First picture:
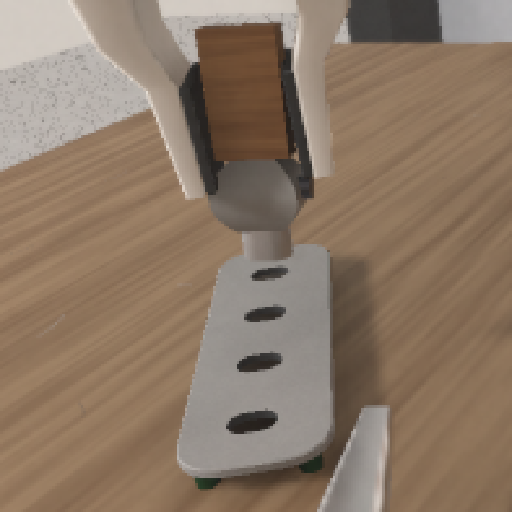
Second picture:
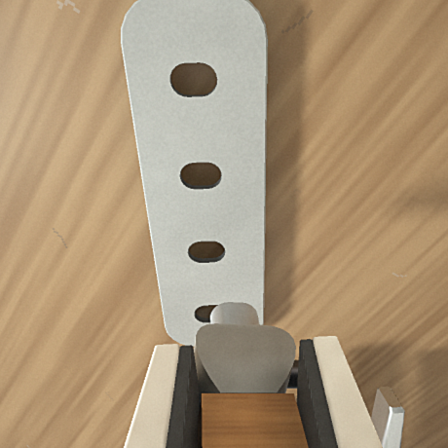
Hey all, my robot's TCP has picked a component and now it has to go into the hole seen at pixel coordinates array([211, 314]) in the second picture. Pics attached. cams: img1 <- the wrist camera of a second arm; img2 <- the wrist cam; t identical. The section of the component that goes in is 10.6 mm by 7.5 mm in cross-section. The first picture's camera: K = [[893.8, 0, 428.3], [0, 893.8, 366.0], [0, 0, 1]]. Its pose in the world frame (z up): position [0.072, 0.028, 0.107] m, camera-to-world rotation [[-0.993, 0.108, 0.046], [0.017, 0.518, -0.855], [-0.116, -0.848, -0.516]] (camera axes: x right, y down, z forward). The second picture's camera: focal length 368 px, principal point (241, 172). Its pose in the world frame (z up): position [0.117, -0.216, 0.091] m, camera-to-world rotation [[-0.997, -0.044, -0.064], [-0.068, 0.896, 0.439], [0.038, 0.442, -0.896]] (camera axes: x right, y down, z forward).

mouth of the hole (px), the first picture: (252, 421)
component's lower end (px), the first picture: (269, 255)
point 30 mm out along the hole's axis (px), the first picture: (217, 292)
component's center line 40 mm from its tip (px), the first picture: (243, 63)
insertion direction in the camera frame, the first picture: [0.12, 0.85, 0.52]
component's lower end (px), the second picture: (233, 315)
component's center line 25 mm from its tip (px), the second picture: (248, 427)
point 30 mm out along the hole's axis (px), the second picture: (206, 411)
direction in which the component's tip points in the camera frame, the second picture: [-0.11, -0.36, 0.93]
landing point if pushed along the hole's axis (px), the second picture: (232, 246)
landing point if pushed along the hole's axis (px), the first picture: (291, 353)
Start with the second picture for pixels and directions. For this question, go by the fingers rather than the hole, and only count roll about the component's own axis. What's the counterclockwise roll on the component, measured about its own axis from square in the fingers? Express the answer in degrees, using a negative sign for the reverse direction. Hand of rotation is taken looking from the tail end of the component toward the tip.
-11
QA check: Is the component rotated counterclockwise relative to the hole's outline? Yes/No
No
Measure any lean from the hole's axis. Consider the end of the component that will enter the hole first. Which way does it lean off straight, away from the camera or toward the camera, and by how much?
Away from the camera, 5°
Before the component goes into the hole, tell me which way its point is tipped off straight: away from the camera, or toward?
Away
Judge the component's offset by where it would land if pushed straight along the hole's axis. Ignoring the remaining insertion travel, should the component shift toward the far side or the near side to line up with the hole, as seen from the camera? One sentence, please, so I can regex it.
It should shift toward the far side.
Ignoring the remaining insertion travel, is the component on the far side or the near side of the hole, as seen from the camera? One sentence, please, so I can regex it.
It is on the near side.
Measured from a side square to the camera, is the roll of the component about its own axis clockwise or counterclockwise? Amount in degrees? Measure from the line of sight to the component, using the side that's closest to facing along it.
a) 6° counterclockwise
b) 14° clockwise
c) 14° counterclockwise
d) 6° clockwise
b
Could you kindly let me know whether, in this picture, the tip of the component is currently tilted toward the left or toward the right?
The tip is tilted toward the left.
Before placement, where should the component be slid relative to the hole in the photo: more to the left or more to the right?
It should be slid more to the left.
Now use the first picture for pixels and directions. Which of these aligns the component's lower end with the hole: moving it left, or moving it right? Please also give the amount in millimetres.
left, 12 mm
